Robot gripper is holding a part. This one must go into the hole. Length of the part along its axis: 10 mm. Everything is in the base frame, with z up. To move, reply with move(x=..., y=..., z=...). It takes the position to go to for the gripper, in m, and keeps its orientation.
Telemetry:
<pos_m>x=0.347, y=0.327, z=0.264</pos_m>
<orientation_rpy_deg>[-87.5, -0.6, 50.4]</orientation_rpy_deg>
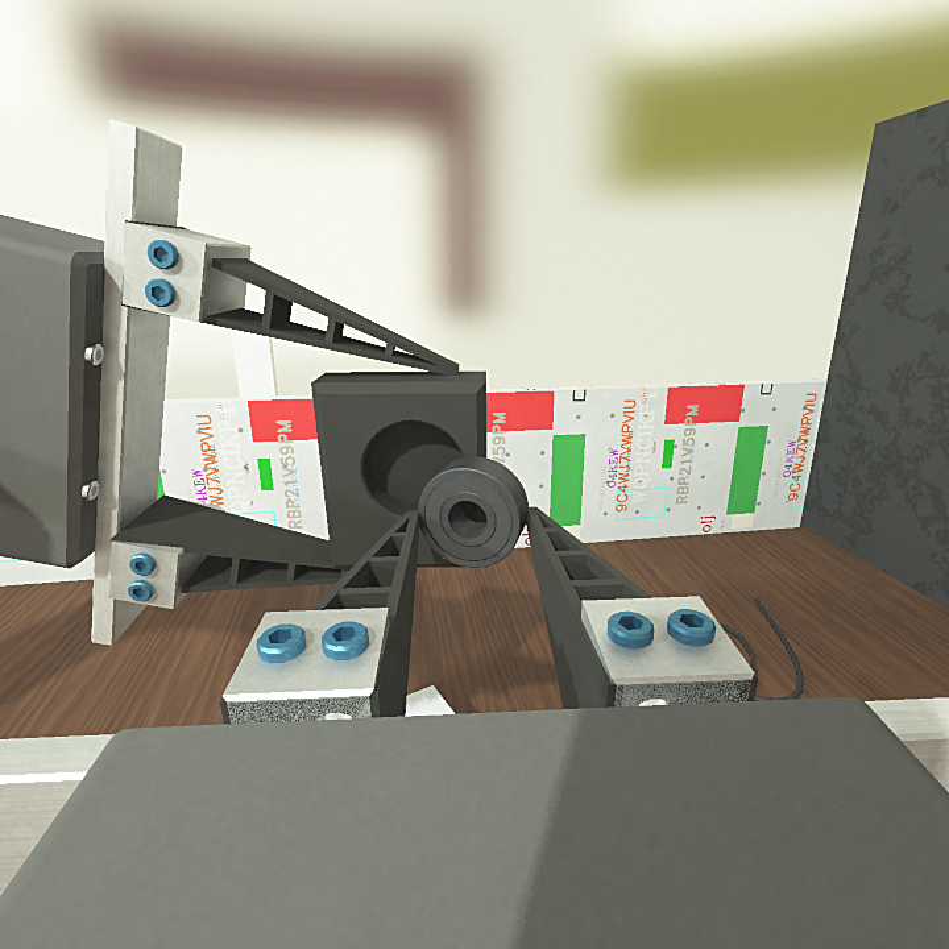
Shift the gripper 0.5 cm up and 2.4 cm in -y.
move(x=0.347, y=0.303, z=0.269)
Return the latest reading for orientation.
[-87.5, -0.6, 50.4]
